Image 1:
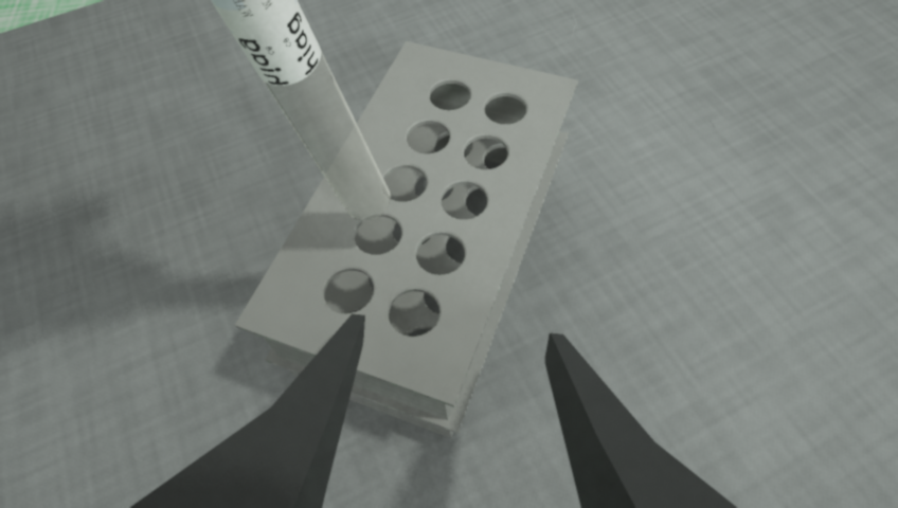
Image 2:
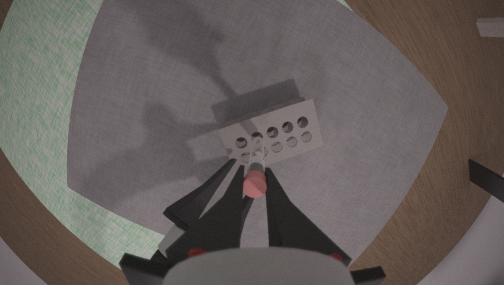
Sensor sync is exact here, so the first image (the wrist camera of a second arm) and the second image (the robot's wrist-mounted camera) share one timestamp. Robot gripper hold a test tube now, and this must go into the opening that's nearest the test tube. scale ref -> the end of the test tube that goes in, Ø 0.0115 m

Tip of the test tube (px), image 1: x=368, y=202
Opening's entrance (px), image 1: x=377, y=233
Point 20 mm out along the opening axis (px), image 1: x=365, y=188
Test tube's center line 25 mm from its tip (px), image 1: x=334, y=140
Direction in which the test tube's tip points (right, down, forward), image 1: [0.17, 0.44, 0.88]
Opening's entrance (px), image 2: x=256, y=137
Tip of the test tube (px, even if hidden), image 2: x=258, y=142
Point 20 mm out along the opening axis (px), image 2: x=259, y=143
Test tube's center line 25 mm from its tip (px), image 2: x=257, y=149
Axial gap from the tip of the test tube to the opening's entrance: 15 mm
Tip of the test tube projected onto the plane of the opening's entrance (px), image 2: x=256, y=137
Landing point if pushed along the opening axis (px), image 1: x=377, y=234
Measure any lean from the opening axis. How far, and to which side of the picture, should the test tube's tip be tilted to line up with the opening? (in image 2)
6° to the left
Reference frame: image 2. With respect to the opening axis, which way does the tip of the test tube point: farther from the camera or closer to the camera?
Farther
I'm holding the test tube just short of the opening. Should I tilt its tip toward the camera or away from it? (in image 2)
Toward the camera.
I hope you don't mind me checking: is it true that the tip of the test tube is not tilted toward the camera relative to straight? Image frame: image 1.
Yes
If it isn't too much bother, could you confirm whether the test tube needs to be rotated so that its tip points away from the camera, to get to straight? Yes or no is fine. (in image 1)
No
